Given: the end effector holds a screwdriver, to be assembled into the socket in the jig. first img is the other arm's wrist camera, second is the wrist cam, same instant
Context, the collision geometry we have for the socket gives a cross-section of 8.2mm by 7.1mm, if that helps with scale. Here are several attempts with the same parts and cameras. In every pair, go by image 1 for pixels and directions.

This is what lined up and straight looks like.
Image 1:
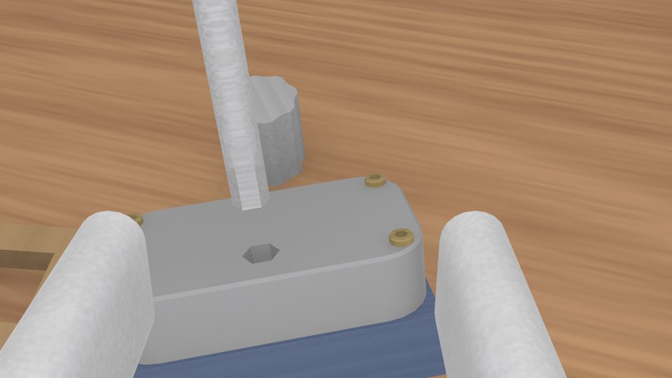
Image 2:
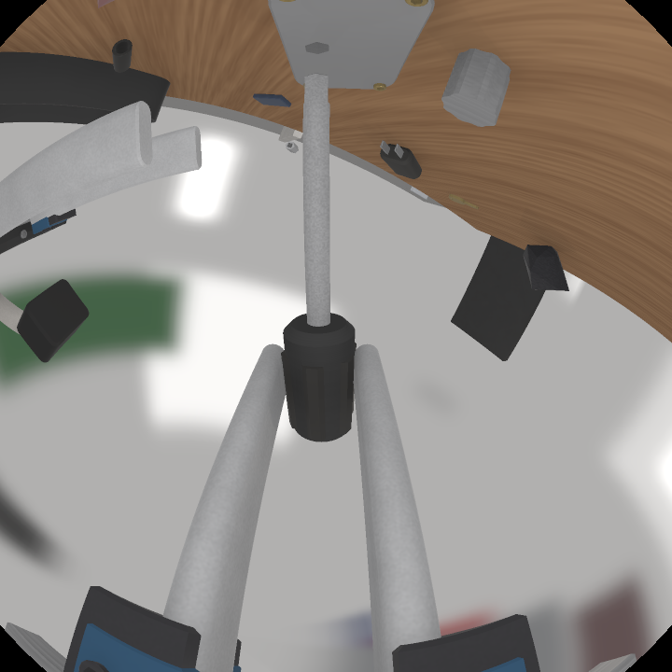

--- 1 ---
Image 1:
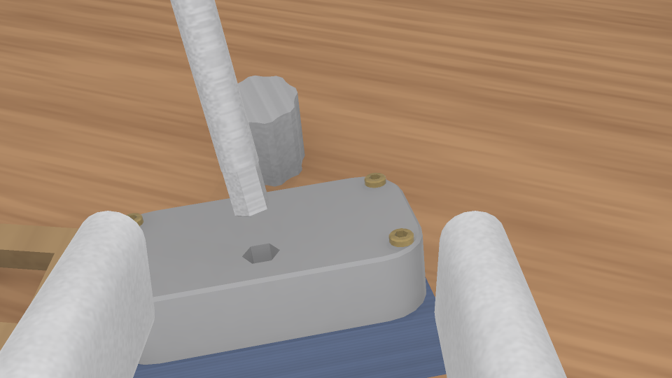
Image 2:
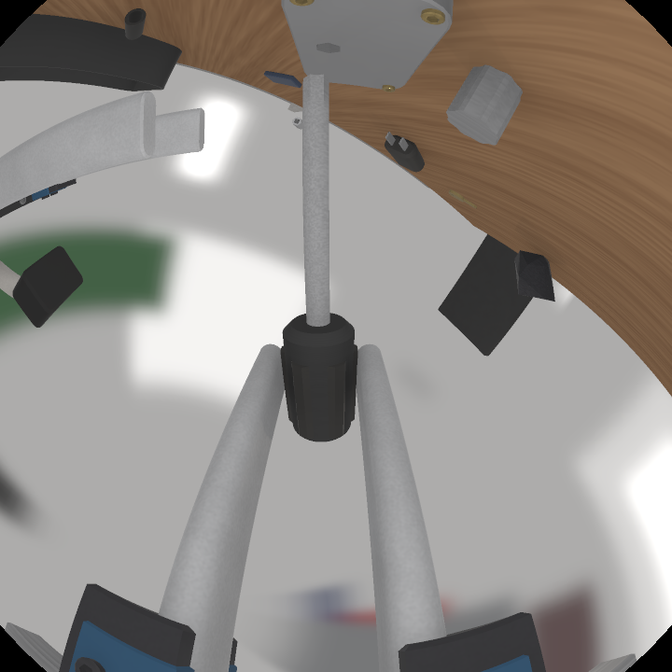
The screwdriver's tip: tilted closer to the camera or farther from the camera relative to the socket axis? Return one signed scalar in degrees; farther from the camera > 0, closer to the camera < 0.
-7
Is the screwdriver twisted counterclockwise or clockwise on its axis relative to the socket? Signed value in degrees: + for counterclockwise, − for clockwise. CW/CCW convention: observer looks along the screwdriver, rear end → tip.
21
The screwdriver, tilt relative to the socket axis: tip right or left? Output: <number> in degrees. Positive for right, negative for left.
5
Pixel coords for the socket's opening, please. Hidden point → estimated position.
(260, 253)
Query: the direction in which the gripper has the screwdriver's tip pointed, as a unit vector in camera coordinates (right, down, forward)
[0.22, 0.91, 0.36]
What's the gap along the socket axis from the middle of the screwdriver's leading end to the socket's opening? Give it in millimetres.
11.7 mm

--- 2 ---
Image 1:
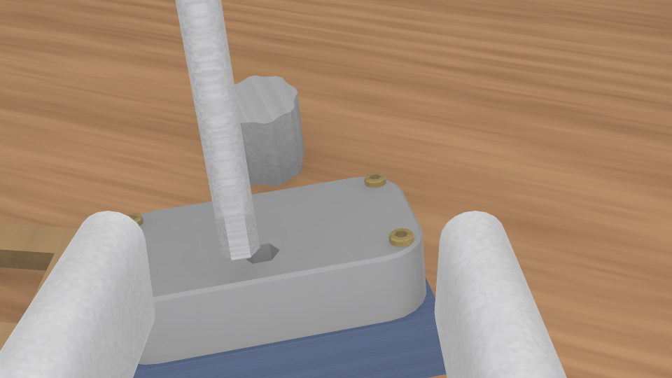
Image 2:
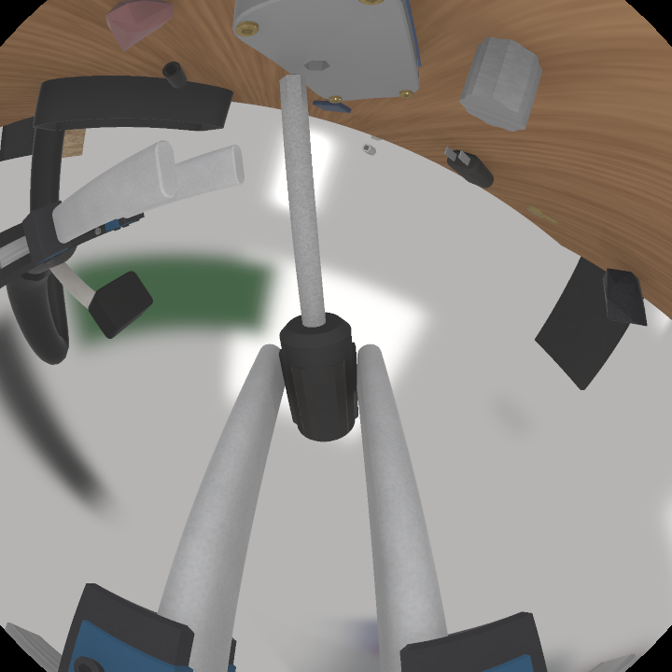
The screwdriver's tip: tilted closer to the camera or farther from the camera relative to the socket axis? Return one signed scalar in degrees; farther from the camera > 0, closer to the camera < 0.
-2
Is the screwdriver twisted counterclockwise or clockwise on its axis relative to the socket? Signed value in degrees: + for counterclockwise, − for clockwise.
-1
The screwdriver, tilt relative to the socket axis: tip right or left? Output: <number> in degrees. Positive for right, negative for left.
-1
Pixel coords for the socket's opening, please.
(260, 253)
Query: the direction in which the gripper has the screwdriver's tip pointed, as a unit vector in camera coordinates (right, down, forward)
[0.09, 0.90, 0.42]
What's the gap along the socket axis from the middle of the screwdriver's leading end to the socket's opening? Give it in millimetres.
4.9 mm
